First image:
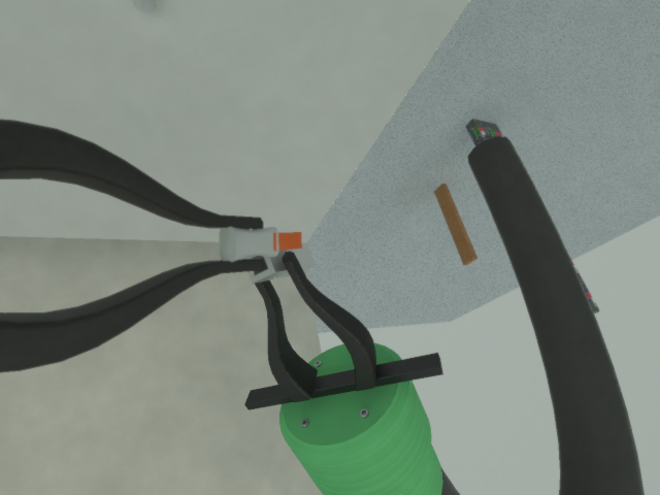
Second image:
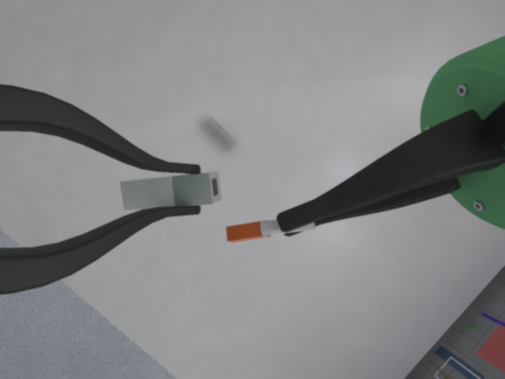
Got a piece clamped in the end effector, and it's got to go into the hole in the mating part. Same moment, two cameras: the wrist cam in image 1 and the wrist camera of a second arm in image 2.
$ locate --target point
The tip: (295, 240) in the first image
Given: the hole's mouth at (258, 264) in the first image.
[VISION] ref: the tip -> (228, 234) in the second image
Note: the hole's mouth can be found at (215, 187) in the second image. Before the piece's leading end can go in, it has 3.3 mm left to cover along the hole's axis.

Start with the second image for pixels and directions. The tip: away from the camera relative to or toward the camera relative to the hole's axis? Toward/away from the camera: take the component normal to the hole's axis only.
Away
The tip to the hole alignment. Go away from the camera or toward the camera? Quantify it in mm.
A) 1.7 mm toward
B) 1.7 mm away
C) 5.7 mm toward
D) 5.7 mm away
C
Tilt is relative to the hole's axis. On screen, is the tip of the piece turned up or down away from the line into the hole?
down
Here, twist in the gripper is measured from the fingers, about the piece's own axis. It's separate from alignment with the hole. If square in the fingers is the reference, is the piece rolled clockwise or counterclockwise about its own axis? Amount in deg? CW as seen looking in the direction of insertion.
0 deg
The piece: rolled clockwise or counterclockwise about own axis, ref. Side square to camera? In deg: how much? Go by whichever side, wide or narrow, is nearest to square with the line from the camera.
Hard to tell from this view: somewhere between 26 deg clockwise and 6 deg counterclockwise. I'd look again from closer, or from another side.
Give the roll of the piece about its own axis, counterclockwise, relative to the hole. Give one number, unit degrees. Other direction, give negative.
-24
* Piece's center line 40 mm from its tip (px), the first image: (228, 244)
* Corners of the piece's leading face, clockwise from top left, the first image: (288, 232), (301, 232), (302, 248), (288, 248)
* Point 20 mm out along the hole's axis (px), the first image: (230, 267)
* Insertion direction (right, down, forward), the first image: [0.37, -0.02, 0.93]
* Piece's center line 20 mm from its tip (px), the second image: (269, 228)
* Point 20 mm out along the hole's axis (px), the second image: (257, 183)
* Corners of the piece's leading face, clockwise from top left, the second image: (225, 226), (230, 228), (231, 242), (227, 241)
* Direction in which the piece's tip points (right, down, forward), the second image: [-0.96, 0.18, 0.19]
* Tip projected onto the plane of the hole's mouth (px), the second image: (222, 235)
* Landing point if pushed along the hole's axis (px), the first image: (298, 240)
